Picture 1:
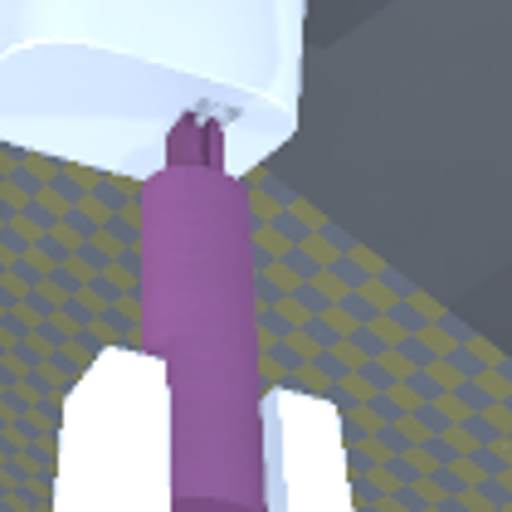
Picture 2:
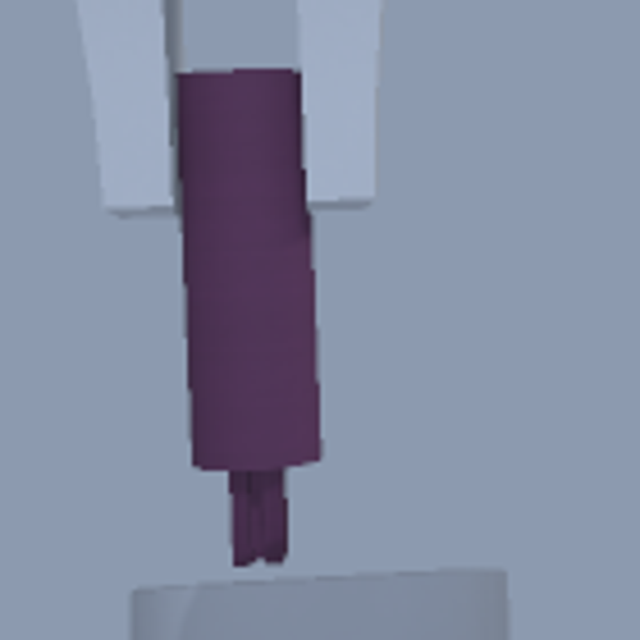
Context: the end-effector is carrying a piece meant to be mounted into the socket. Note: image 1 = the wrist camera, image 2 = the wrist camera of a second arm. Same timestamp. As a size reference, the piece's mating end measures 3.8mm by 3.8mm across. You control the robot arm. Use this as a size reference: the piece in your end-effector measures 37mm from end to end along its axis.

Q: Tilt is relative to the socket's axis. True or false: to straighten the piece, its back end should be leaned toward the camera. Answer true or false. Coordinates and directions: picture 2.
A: false
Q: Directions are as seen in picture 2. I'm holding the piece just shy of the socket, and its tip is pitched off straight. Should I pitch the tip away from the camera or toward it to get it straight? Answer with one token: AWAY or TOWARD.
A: TOWARD
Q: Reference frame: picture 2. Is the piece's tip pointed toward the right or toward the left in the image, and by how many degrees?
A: Toward the right, 2°
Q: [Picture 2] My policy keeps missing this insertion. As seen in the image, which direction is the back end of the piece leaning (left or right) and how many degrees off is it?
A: Left, 2 degrees
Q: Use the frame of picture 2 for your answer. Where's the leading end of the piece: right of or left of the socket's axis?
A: Right
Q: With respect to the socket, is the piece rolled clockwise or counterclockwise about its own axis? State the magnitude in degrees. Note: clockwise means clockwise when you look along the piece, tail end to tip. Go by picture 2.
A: Unclear from this view: probably between 12 degrees clockwise and 30 degrees counterclockwise. A closer look or another angle would help.
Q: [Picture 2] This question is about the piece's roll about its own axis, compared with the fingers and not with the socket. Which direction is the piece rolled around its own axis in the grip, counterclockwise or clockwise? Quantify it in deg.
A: Can't tell exactly from this view: probably between 26 degrees clockwise and 16 degrees counterclockwise. I'd look again from closer, or from another side.
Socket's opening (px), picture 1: [213, 114]
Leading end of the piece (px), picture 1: [194, 126]
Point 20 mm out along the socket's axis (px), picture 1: [192, 331]
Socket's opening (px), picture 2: [238, 583]
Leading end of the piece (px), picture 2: [261, 559]
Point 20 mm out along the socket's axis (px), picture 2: [235, 324]
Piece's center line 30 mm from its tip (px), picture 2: [244, 166]
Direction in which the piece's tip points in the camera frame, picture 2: [0.04, 1.00, 0.04]
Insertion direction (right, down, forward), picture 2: [0.06, 0.97, -0.24]
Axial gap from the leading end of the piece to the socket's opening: 2 mm
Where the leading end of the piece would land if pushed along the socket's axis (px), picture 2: [261, 582]
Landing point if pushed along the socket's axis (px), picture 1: [196, 109]
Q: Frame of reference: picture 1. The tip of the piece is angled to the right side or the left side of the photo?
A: It is angled to the left side.
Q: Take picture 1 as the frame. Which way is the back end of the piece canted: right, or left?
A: It's canted right.
